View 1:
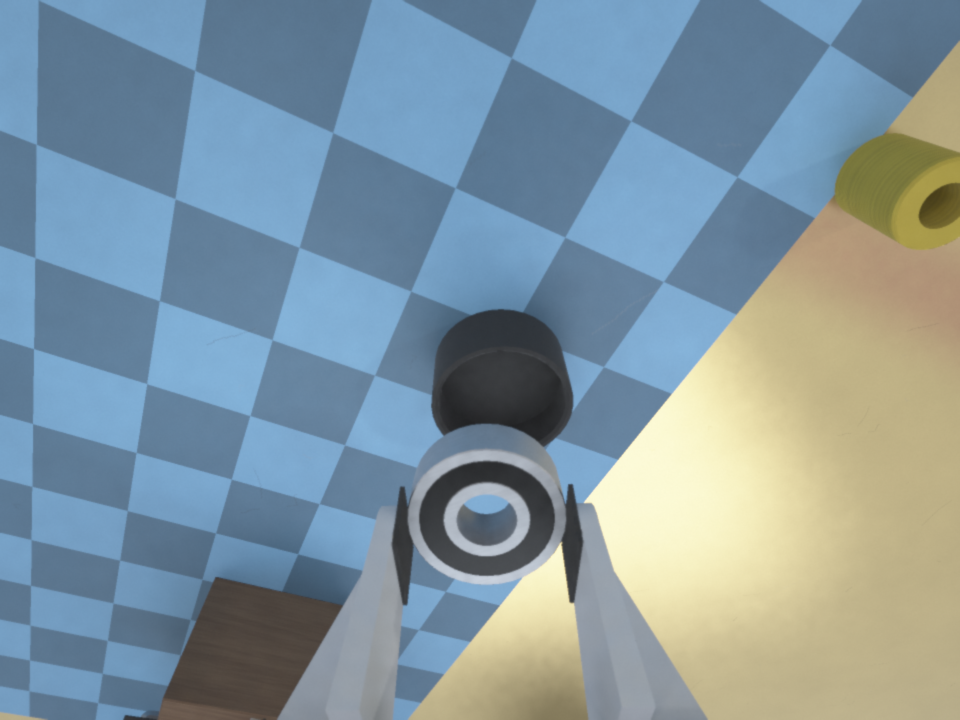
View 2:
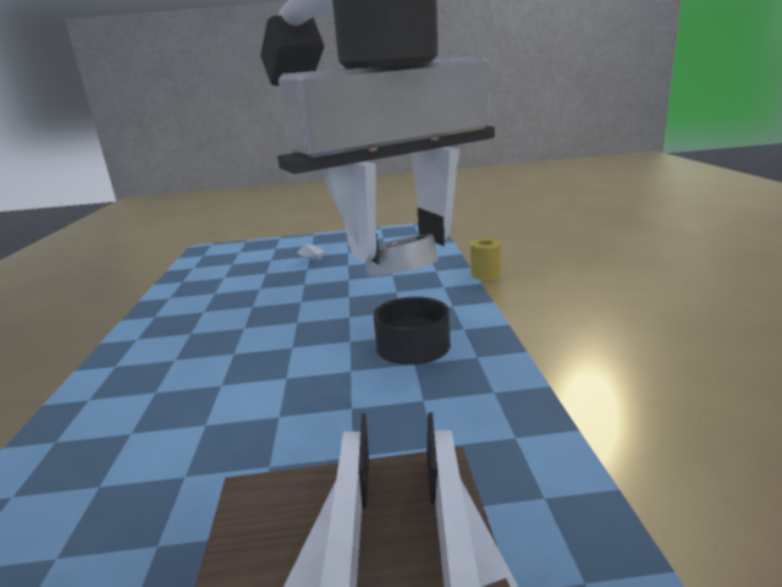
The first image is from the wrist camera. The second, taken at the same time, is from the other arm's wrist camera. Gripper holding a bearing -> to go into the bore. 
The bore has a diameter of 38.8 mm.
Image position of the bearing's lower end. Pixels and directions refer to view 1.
(486, 490)
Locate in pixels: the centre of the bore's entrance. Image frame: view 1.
(502, 406)
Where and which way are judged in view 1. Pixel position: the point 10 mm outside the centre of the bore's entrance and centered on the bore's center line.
(504, 428)
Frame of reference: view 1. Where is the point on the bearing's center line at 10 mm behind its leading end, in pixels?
(486, 512)
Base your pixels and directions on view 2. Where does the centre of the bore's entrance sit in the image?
(411, 311)
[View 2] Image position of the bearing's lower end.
(402, 266)
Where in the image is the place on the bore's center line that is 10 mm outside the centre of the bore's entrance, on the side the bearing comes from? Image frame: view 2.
(409, 295)
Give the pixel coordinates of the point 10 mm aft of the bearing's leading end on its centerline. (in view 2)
(398, 248)
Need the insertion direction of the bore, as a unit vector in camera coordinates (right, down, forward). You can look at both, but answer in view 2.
[0.08, 0.92, 0.39]
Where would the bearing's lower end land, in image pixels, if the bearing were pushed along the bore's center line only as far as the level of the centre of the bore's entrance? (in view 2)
(406, 316)
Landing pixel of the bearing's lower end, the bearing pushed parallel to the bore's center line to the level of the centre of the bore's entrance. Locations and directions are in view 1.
(483, 417)
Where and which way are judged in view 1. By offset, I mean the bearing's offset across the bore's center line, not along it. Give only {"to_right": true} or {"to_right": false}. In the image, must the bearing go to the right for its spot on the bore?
{"to_right": true}
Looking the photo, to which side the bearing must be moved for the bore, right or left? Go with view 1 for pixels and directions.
Right
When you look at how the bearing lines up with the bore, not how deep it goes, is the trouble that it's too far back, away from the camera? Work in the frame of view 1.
Yes
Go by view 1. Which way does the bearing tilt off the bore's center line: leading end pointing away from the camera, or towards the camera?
Away
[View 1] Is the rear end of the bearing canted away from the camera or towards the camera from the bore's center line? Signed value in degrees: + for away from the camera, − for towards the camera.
-14.6
